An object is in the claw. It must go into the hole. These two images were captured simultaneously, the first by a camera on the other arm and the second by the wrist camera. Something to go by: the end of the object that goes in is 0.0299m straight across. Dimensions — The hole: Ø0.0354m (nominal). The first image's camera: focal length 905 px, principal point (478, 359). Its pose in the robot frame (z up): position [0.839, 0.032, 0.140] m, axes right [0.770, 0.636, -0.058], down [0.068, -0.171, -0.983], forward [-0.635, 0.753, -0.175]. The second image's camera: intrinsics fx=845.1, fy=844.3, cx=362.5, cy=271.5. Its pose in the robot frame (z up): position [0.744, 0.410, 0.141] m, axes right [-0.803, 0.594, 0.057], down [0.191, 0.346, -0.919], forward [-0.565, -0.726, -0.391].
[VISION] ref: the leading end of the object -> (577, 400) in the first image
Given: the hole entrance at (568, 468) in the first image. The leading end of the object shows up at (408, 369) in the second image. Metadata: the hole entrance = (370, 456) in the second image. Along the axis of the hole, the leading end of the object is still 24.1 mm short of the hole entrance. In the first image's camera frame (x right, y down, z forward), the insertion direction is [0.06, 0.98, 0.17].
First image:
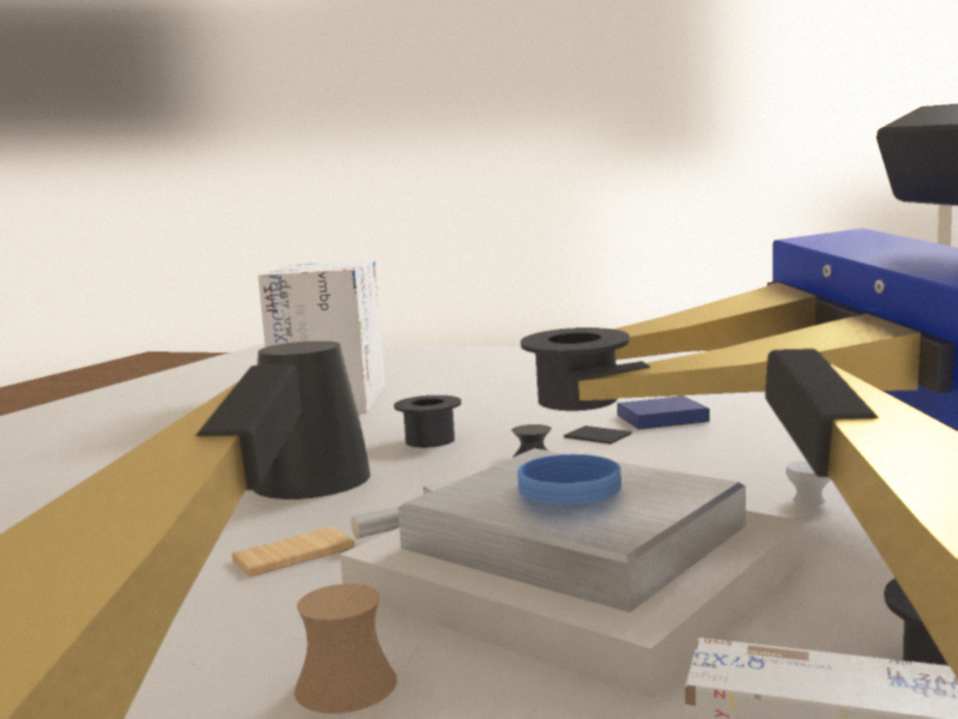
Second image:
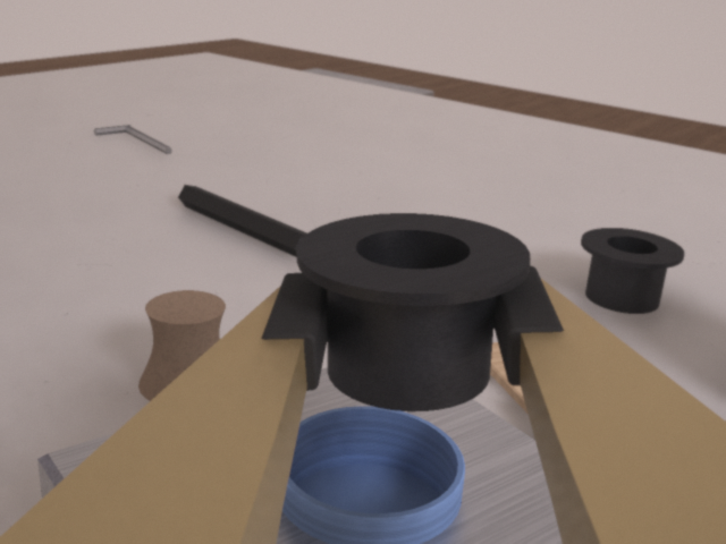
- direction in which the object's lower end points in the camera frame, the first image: [0.07, 0.97, 0.22]
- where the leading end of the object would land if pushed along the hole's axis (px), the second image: (398, 477)
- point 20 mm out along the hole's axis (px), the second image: (376, 369)
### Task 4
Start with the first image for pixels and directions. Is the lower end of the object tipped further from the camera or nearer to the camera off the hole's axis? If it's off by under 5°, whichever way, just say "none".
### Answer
none
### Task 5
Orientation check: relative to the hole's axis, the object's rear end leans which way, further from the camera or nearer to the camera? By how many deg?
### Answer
nearer, 3°
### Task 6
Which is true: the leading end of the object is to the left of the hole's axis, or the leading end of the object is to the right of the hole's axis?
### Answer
right
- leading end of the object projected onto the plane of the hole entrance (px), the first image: (579, 462)
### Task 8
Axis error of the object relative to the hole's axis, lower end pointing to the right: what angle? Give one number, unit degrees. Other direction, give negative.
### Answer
1
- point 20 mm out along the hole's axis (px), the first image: (566, 415)
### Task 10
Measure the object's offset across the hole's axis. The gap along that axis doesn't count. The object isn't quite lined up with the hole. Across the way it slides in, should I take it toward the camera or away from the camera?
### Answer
toward
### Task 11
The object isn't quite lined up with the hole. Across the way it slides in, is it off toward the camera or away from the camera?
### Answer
away
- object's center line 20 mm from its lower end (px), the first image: (575, 348)
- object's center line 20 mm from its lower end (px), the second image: (412, 268)
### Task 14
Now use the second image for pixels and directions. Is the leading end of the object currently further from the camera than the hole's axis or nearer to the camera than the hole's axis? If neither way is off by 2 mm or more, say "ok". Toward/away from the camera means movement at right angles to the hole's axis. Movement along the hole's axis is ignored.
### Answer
nearer
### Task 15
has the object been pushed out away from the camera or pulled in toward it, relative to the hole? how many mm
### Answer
pulled in toward the camera, 6 mm
